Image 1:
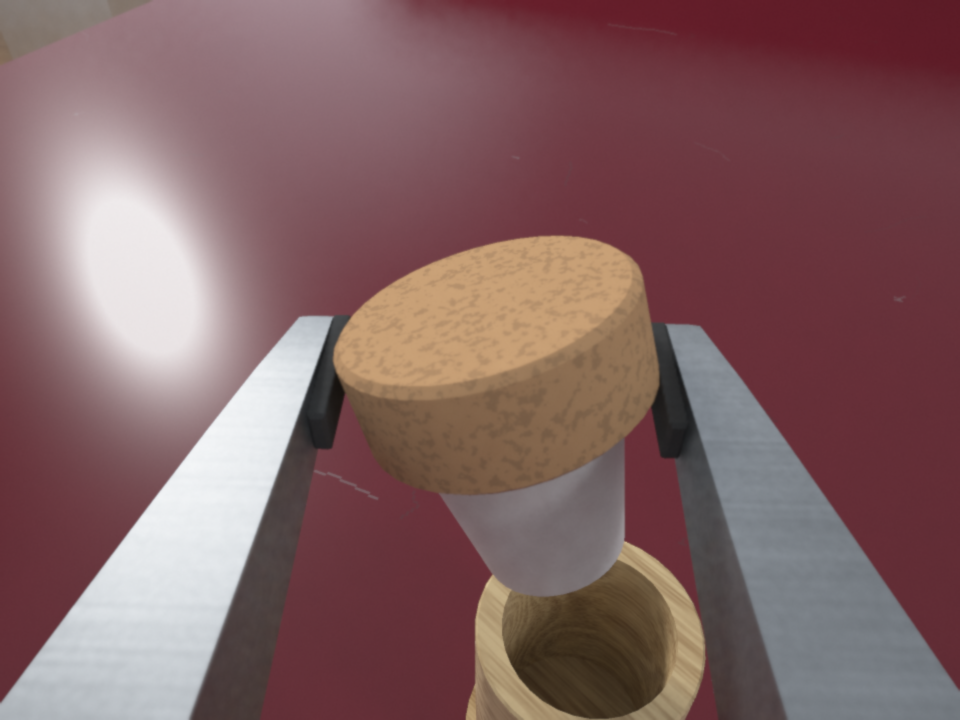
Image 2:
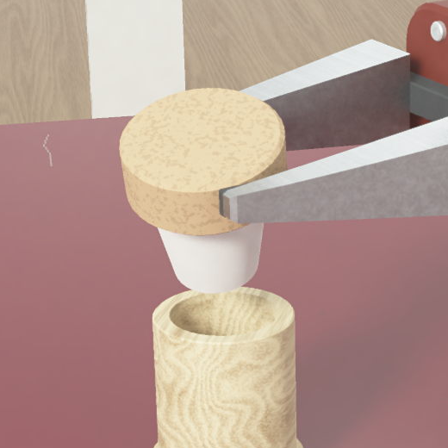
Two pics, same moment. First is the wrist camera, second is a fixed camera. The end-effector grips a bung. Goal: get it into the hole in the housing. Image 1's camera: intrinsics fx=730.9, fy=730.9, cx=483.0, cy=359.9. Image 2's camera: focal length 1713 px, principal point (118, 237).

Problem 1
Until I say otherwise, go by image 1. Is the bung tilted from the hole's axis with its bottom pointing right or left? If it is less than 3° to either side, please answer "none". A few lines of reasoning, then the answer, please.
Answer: Bottom at (554, 540)
30 mm back along its center line: (501, 367)
If it were straight, that would be at (572, 395)
The difference has a component of 77.8 px left
At about 8.29 px/mm, that's 77.8 / 8.29 = 9.4 mm
Its rear end leans asin(9.4 / 30) = 18° that way, so its bottom points right
So: Right
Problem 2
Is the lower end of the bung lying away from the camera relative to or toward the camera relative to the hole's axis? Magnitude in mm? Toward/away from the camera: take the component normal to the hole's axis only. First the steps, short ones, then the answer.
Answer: Image 1: bottom at (554, 540), hole at (589, 628)
Image 2: bottom at (216, 264), hole at (223, 313)
Let g be the gap along the axis, d the offset away from image 1's camera, and s the offset to the right in image 1
s ≈ -7.2 mm
In image 1 it looks 10.3 mm out along the axis: 0.47 g + 0.88 d + 0.06 s = 10.3
In image 2 it looks 11.7 mm out along the axis: 0.91 g - 0.11 d + 0.39 s = 11.7
Solving: g = 16.4 mm, d = 3.5 mm
So: Away, 3.5 mm
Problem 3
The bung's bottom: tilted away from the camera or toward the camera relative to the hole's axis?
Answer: Toward
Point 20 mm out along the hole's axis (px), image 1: (604, 557)
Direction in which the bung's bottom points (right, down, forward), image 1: [0.26, 0.84, 0.48]
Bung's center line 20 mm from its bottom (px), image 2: (208, 201)
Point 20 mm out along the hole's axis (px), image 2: (221, 238)
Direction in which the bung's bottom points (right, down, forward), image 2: [0.12, 0.75, 0.65]
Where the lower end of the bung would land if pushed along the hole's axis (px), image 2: (218, 326)
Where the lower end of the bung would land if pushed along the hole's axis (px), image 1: (547, 598)
